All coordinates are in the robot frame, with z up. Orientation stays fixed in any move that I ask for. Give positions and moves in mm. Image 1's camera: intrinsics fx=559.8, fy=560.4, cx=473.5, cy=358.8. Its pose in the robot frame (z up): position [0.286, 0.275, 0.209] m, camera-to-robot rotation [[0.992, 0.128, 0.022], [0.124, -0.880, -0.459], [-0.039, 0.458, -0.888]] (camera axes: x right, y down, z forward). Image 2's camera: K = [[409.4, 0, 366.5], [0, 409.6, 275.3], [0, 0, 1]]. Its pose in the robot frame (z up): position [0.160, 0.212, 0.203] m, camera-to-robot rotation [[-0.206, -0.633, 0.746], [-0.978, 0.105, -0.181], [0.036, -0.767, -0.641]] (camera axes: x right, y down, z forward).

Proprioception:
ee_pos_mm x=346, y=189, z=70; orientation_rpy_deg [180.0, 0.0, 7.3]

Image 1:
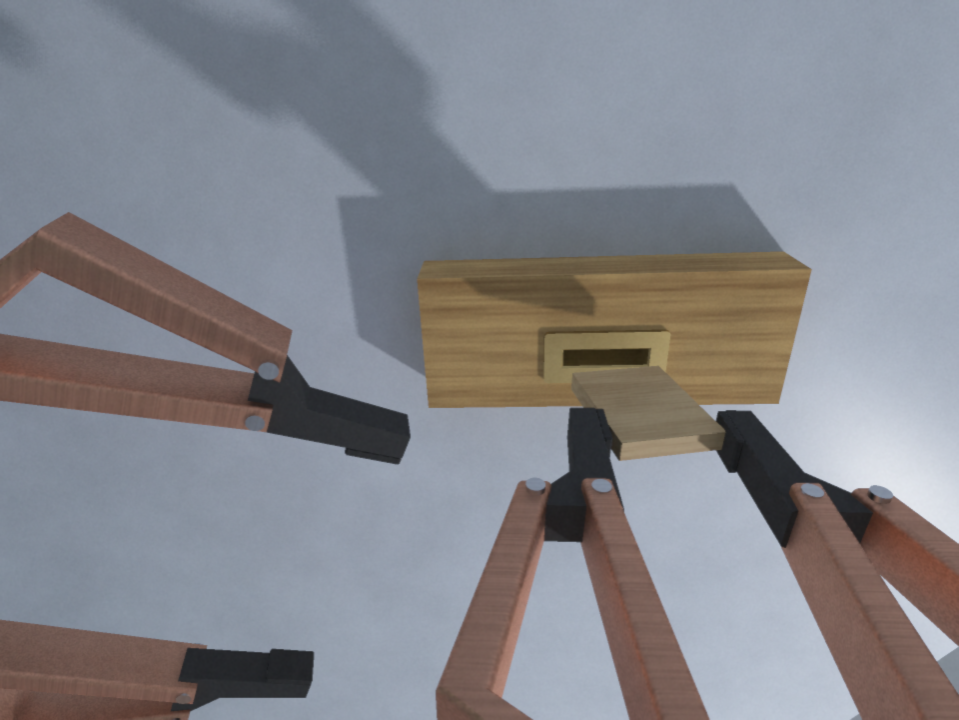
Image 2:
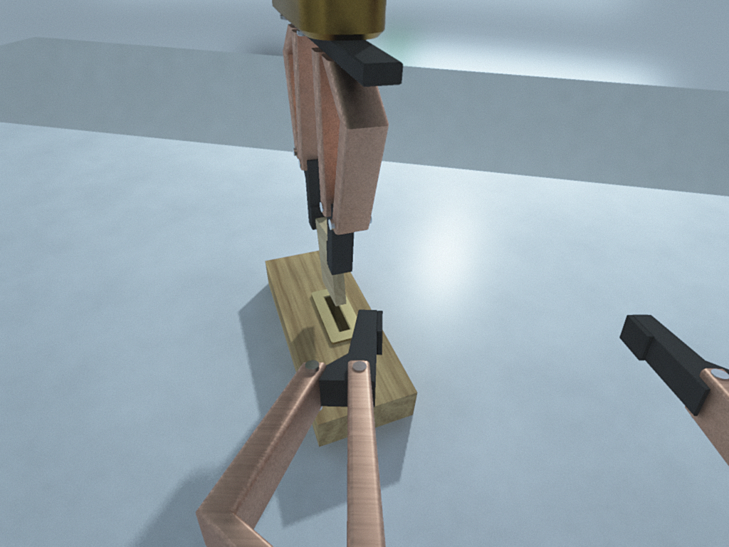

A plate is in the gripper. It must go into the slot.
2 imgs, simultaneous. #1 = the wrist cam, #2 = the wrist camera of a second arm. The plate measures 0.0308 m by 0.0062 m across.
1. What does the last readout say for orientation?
[180.0, 0.0, 7.3]
